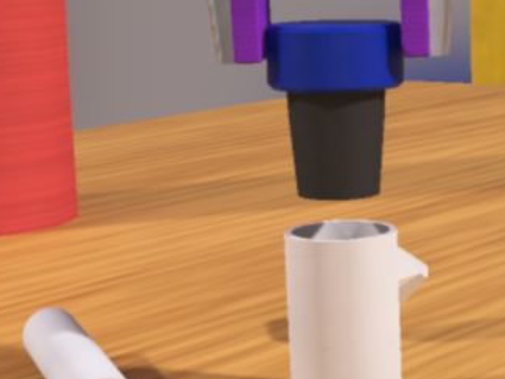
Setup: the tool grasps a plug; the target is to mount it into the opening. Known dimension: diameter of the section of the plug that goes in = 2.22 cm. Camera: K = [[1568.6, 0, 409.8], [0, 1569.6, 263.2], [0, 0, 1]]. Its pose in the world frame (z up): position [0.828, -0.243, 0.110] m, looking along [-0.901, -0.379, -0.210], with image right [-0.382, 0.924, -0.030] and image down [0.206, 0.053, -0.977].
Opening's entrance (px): [340, 230]
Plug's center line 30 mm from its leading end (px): [335, 62]
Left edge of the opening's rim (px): [290, 232]
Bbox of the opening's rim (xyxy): [291, 221, 390, 240]
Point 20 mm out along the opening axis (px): [337, 144]
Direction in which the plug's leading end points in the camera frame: [0.02, 0.98, 0.21]
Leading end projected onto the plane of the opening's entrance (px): [340, 230]
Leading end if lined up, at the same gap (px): [339, 193]

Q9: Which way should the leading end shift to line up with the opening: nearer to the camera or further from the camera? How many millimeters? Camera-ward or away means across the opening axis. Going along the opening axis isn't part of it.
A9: Further, 0.1 mm

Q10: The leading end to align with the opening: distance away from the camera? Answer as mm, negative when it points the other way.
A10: 0.1

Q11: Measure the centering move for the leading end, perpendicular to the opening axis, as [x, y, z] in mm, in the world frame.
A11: [-0.1, 0.0, 0.0]

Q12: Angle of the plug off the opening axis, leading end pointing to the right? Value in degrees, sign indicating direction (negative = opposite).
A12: -1

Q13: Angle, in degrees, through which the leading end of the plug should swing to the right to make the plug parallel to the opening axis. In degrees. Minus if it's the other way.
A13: 1

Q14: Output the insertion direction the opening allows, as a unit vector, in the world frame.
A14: [0.00, 0.00, -1.00]

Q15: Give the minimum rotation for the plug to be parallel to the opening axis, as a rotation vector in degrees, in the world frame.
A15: [1, 0, 0]
